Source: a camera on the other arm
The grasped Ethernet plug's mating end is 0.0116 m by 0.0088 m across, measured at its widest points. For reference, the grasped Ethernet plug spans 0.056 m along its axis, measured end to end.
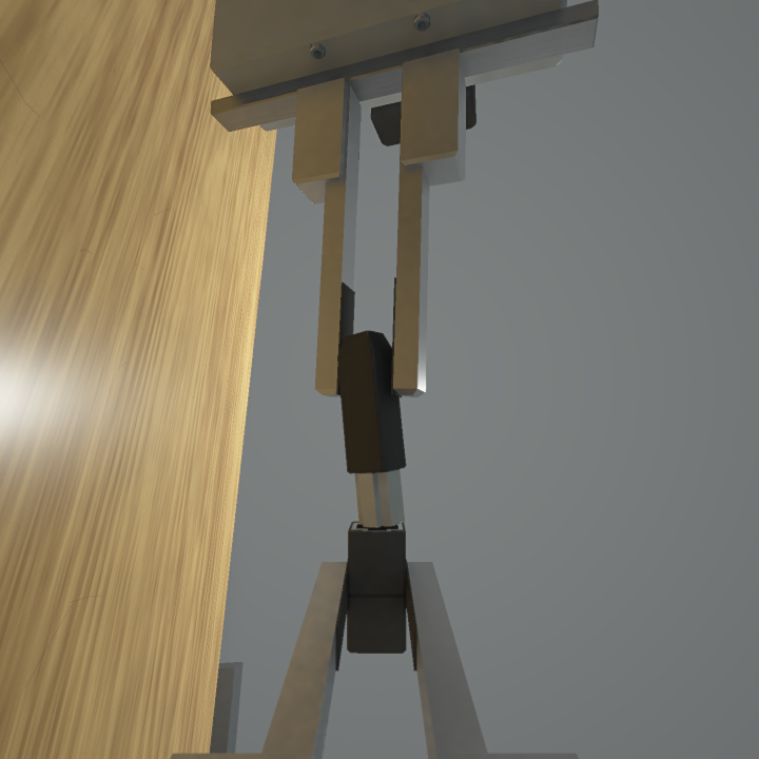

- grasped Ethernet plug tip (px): [382, 523]
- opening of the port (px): [377, 526]
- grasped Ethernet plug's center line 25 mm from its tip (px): [373, 436]
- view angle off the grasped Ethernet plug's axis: 79 degrees
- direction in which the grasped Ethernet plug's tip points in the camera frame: [0.10, 0.99, -0.13]
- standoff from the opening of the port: 1 mm
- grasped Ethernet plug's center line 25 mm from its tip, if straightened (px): [382, 436]
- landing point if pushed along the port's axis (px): [382, 527]
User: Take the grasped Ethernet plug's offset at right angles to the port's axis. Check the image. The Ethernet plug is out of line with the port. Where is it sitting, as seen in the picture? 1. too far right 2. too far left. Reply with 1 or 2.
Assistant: 1
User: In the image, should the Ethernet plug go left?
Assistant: Yes
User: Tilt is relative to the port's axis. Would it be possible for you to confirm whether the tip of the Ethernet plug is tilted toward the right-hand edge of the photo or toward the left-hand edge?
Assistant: It is tilted toward the right-hand edge.
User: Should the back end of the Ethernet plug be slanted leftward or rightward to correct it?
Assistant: It should be slanted rightward.
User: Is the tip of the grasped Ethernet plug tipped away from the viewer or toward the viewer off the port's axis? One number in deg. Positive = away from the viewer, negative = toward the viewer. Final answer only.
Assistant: 0
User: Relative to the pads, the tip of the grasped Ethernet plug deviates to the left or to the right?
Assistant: right
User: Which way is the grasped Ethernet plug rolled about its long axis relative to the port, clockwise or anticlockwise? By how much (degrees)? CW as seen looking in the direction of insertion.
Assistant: 36 degrees clockwise
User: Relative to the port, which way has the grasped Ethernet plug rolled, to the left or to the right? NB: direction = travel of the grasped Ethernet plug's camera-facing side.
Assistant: left
